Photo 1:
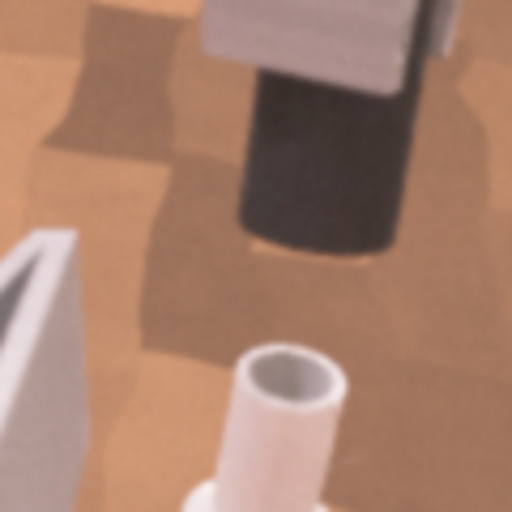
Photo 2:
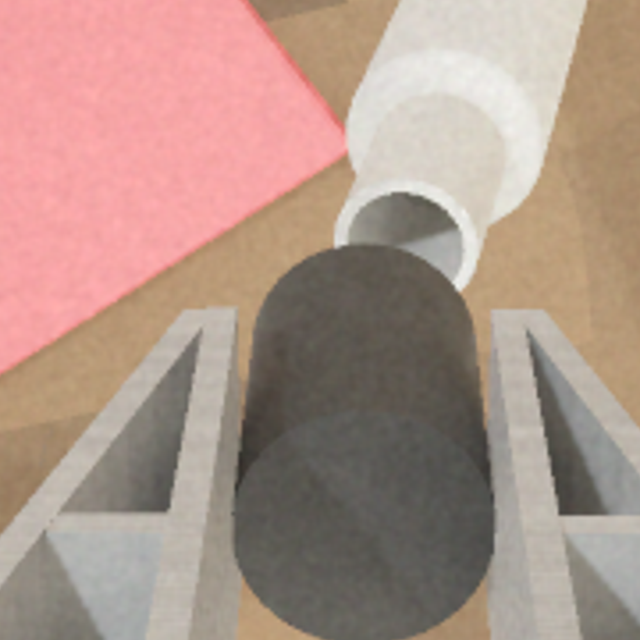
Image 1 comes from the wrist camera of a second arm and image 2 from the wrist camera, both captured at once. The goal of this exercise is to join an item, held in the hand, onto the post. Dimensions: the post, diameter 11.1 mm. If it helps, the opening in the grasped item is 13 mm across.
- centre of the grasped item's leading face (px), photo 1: [316, 230]
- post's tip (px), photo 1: [291, 376]
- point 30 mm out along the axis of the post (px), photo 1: [349, 112]
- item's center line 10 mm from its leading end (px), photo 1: [331, 130]
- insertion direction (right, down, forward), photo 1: [-0.19, 0.83, 0.52]
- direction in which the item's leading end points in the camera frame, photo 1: [-0.15, 0.93, 0.34]
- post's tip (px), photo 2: [405, 246]
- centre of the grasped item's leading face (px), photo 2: [364, 346]
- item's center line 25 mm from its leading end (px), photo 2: [363, 514]
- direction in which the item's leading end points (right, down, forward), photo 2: [0.00, -0.42, 0.91]
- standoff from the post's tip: 1.7 cm
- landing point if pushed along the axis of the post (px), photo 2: [404, 238]
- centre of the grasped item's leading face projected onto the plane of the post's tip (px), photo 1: [285, 374]
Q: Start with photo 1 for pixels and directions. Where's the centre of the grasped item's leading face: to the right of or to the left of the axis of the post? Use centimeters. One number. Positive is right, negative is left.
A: -0.1
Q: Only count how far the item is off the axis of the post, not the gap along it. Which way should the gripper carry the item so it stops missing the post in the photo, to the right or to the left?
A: It should carry it to the right.
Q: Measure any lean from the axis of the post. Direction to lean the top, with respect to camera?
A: Toward the camera.
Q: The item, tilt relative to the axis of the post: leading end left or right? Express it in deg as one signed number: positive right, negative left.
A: 3
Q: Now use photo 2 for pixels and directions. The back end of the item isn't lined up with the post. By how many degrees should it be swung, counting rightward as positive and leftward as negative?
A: -8°
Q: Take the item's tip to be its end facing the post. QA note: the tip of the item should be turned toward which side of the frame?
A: Right
